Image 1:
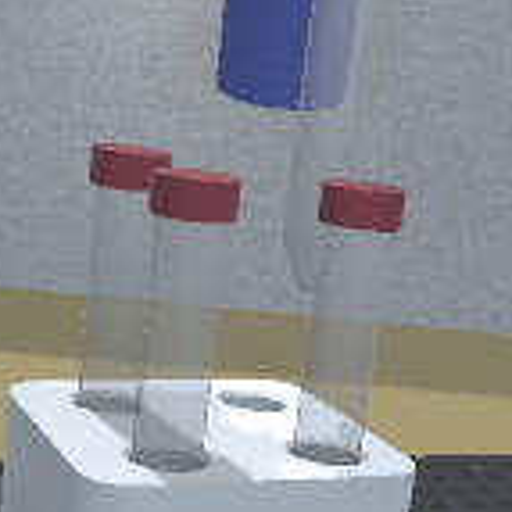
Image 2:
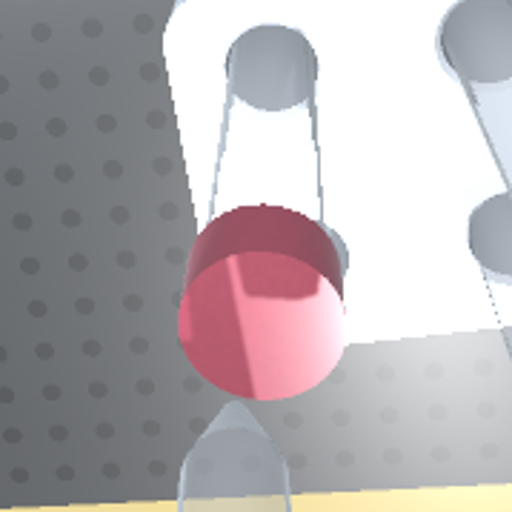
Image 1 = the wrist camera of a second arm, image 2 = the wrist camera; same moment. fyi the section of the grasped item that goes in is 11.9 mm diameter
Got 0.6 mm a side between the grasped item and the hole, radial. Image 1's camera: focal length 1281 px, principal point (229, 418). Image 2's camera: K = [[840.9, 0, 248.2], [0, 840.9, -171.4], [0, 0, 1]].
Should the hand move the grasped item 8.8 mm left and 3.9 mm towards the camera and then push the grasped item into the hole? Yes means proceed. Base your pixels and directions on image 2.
No. That move goes the wrong way. Tilt the grasped item's back end 3° left and 10° away from the camera, pivoting on its tip. Move the grasped item 8.8 mm right and 3.9 mm towards the camera. Then push it straight in.
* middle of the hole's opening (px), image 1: (254, 400)
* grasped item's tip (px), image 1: (305, 290)
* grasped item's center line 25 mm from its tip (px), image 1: (323, 167)
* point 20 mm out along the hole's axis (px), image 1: (267, 300)
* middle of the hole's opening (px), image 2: (304, 263)
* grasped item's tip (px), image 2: (235, 412)
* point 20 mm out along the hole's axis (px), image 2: (308, 376)
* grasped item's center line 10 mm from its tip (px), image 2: (234, 477)
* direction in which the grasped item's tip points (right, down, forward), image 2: [-0.01, -0.01, 1.00]
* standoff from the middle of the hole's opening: 21.7 mm
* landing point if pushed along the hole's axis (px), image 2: (243, 285)
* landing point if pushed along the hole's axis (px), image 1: (291, 396)
